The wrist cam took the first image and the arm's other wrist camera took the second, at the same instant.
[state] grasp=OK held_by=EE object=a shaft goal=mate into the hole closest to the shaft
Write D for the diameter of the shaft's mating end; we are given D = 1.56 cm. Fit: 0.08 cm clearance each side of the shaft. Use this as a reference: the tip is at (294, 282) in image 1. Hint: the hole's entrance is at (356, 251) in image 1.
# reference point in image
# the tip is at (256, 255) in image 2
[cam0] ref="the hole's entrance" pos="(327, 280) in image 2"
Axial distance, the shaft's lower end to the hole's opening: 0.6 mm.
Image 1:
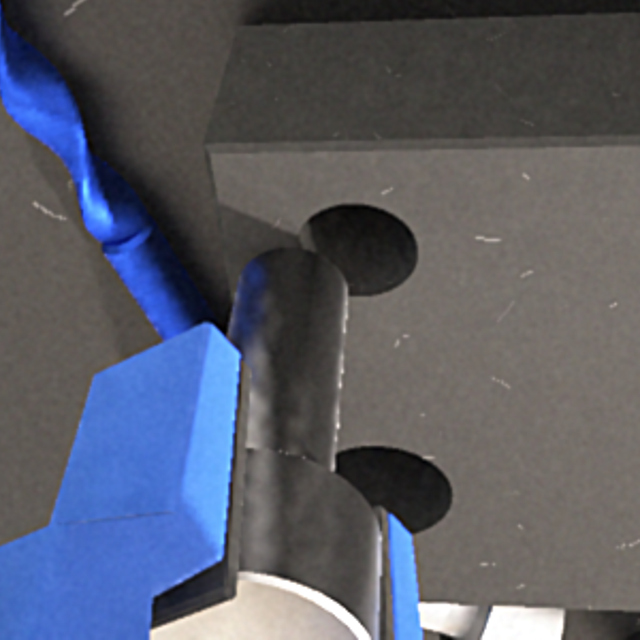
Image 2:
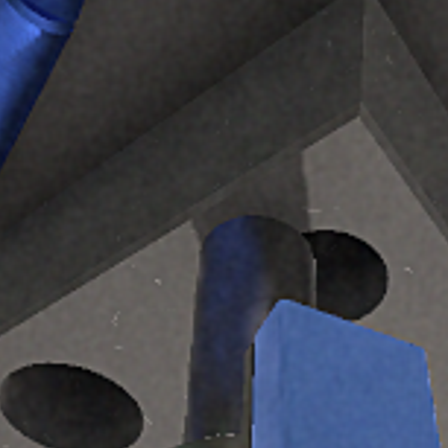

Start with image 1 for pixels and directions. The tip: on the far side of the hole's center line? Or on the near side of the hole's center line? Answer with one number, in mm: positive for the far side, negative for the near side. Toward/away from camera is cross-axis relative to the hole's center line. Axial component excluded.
+6.9
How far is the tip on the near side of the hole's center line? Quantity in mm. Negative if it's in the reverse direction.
-6.9
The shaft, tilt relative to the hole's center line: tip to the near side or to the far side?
Far side
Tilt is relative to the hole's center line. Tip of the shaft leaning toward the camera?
No
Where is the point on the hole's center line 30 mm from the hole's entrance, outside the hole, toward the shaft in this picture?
(339, 421)
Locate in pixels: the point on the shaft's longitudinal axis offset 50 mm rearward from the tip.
(250, 583)
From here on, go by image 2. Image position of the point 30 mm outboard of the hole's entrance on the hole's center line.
(317, 445)
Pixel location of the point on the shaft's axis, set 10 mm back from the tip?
(255, 303)
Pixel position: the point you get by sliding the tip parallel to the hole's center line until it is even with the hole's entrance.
(257, 252)
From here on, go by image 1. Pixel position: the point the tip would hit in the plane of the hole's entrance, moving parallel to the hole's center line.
(294, 279)
